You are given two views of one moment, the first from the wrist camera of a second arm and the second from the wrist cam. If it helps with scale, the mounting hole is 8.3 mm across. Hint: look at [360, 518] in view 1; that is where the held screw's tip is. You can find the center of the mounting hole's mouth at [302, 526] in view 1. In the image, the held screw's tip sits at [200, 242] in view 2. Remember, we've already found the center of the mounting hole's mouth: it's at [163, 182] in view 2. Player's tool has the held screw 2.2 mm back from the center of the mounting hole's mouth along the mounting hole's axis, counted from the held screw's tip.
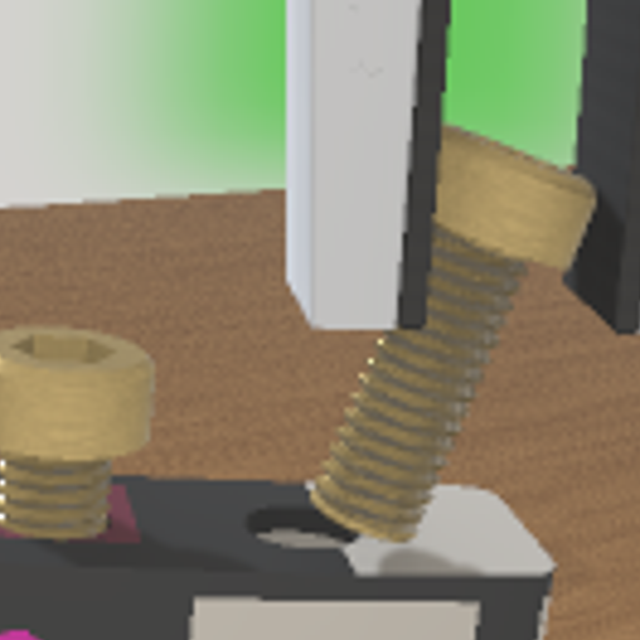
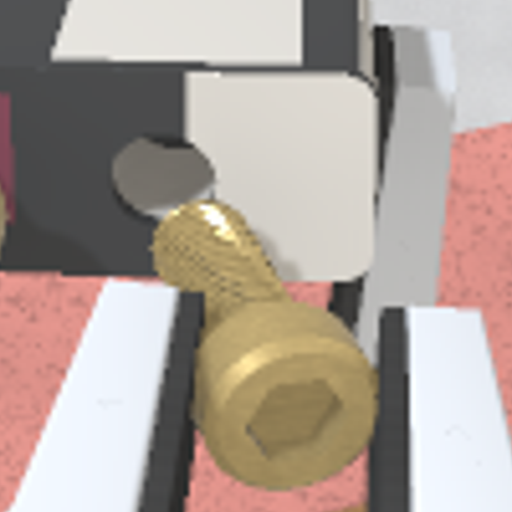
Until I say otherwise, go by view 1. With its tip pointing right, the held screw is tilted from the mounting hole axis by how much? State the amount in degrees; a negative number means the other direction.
-16

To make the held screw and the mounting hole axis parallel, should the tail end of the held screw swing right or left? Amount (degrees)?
left, 16 degrees
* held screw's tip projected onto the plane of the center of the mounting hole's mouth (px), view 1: [357, 549]

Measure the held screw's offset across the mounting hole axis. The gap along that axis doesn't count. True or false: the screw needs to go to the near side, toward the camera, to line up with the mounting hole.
False
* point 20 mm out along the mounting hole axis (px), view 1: [333, 248]

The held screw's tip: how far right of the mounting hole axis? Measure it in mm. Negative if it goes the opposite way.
+3.9

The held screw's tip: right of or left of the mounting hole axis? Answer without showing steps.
right
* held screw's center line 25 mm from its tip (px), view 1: [505, 177]
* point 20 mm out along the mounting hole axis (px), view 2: [142, 308]
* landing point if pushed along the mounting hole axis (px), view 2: [201, 229]
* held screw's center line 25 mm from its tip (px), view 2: [290, 407]

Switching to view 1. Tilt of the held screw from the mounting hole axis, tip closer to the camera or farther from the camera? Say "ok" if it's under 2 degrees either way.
closer

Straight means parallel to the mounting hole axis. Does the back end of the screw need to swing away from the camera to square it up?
No
